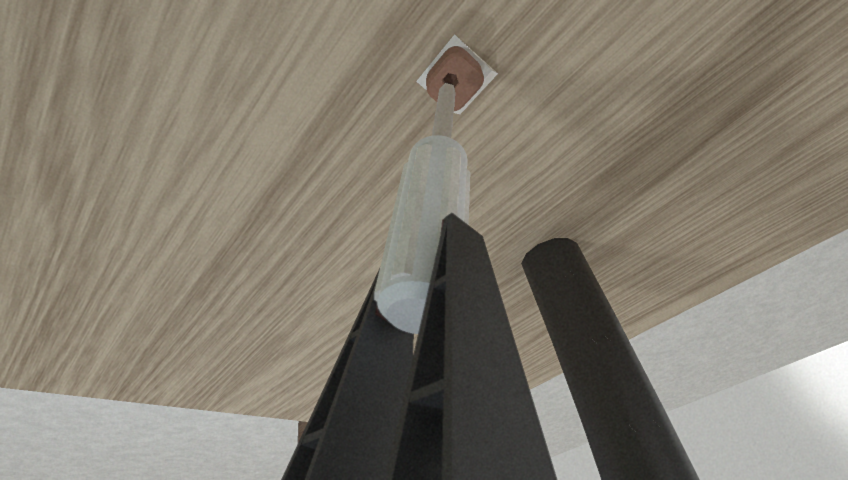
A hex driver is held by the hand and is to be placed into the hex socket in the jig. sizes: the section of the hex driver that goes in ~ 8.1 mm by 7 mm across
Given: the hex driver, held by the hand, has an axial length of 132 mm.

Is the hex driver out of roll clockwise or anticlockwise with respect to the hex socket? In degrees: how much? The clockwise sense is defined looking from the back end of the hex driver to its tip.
Clockwise, 2°
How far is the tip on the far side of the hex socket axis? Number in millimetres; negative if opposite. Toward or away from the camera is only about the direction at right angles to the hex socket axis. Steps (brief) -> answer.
Tip at (447, 90), hex socket at (450, 81)
Gap along the axis ≈ 25.3 mm
Pushed straight in, it lands at (445, 72)
Its miss has a component of 9.3 px nearer to the camera
Scale that way ≈ 1.91 px/mm
Offset = 9.3 / 1.91 = 4.9 mm
Answer: -4.9
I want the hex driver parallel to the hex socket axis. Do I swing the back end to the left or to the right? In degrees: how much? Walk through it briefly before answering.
Tip at (447, 90)
50 mm back along its center line: (440, 146)
If it were straight, that would be at (453, 137)
The difference has a component of 14.3 px to the left
At about 2.53 px/mm, that's 14.3 / 2.53 = 5.7 mm
Its back end leans asin(5.7 / 50) = 7° that way, so its tip points to the right
Answer: Right, 7°
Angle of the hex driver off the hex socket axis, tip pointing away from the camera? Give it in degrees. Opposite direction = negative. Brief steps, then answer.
If it were straight, the hex driver would be seen about 20° from end-on
It's seen about 25° from end-on
Its back end leans 25 - 20 = 5° further from the camera, so its tip points nearer to the camera
Answer: -5
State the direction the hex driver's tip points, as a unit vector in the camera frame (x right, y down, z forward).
[0.10, -0.72, 0.69]
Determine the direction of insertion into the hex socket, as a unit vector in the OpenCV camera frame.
[0.00, -0.66, 0.75]
